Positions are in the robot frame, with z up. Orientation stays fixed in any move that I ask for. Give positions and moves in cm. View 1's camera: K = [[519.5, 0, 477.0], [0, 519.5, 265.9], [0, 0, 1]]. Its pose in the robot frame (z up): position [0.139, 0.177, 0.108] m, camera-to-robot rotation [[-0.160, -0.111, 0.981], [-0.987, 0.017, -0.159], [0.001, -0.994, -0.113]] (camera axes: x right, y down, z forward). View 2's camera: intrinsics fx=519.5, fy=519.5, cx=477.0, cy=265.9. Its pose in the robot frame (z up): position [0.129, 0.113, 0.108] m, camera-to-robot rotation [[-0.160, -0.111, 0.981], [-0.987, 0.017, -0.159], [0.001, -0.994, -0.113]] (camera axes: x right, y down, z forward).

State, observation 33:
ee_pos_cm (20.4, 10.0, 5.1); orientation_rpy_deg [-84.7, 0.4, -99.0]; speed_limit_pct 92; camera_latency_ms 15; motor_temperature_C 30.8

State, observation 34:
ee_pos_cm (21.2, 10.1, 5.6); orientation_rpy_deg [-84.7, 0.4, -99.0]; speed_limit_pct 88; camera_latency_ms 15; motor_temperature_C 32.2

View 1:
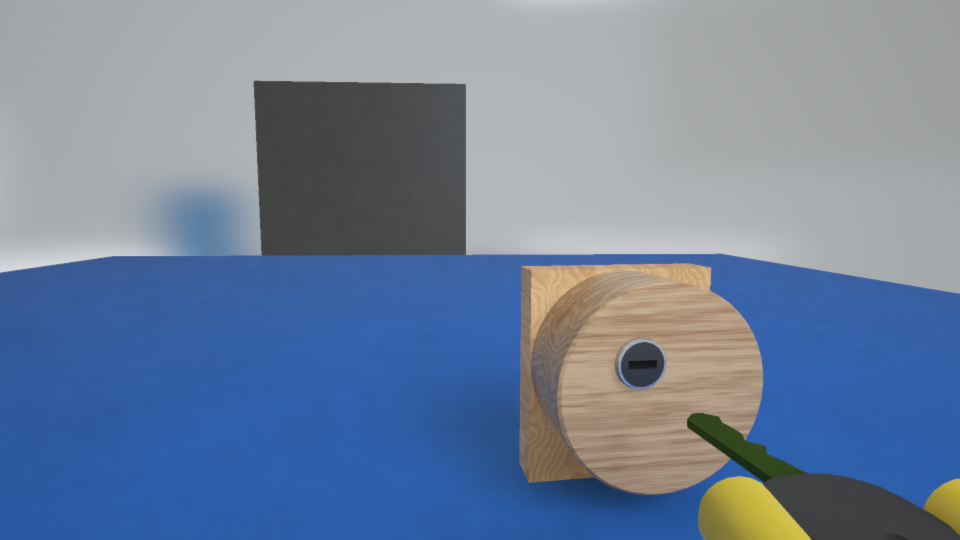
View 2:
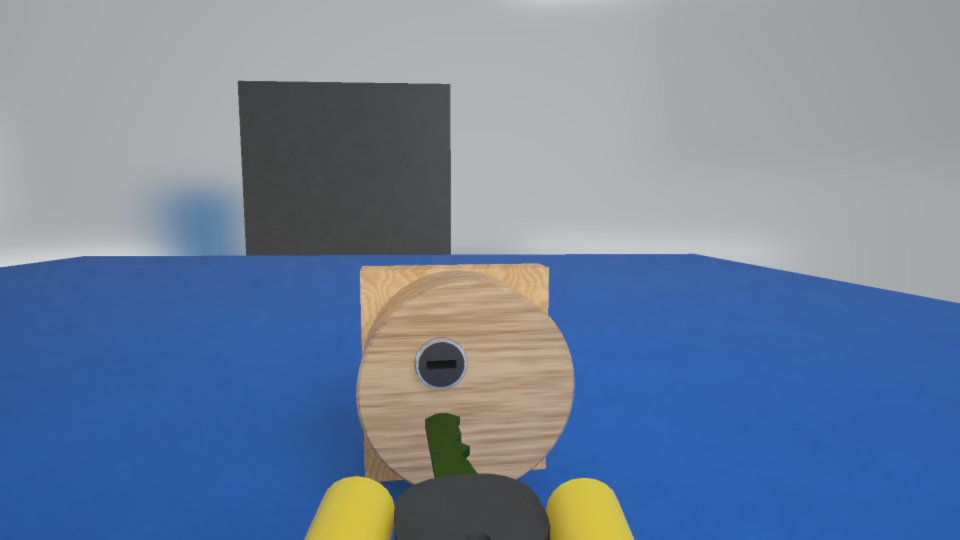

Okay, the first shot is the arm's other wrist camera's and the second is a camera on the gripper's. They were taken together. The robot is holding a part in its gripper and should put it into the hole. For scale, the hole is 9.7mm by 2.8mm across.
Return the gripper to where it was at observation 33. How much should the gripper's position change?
(-0.8, -0.1, -0.5)
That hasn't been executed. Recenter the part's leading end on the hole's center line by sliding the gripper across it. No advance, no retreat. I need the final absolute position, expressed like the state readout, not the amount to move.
(21.2, 9.8, 5.9)
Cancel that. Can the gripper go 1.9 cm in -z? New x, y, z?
(21.2, 10.1, 3.7)
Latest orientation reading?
[-84.7, 0.4, -99.0]
